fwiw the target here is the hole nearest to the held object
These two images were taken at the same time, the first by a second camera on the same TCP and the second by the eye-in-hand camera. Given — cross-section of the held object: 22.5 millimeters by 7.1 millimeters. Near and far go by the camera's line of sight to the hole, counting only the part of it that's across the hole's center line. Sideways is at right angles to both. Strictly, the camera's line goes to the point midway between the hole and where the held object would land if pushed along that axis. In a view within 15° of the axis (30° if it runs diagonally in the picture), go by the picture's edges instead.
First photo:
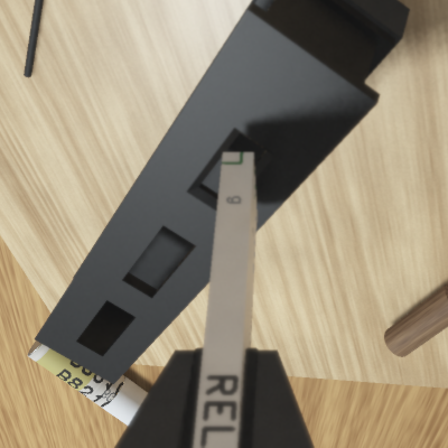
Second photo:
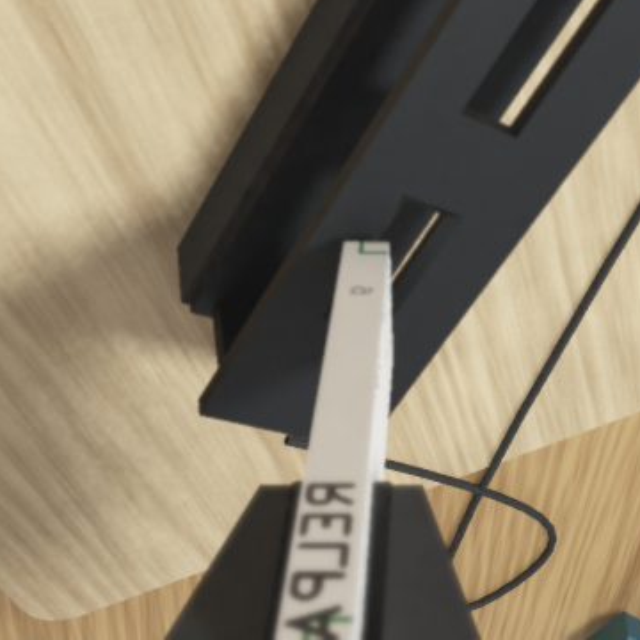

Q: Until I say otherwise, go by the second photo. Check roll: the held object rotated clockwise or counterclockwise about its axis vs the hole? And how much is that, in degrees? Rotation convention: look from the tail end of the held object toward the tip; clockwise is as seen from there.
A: Counterclockwise, 31.1 deg
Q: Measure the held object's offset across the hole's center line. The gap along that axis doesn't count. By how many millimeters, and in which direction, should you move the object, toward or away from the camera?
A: 1.1 mm toward the camera
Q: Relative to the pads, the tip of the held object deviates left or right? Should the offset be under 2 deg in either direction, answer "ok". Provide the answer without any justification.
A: ok
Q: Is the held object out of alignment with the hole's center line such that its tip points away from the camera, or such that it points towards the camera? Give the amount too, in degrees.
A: Away, 12.0 deg
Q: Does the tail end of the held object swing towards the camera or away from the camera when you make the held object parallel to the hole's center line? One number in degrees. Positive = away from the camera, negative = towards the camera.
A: 12.0
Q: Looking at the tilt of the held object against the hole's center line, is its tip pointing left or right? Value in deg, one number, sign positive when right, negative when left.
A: 12.1
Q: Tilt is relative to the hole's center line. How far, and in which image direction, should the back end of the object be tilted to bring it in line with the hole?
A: 12.1° to the right
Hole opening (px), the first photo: (228, 174)
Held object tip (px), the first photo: (241, 182)
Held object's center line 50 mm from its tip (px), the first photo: (227, 378)
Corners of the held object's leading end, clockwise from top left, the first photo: (227, 152), (250, 152), (253, 208), (233, 208)
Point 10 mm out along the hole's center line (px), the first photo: (215, 199)
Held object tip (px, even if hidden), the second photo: (369, 299)
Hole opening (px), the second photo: (391, 267)
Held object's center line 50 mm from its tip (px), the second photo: (342, 527)
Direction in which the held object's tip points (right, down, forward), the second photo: [-0.01, -0.47, 0.88]
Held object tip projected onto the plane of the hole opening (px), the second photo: (364, 281)
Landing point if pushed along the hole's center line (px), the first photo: (246, 170)
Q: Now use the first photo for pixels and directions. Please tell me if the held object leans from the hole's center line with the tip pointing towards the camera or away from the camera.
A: Towards
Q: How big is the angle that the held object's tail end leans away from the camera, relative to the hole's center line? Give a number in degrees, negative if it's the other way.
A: 2.9
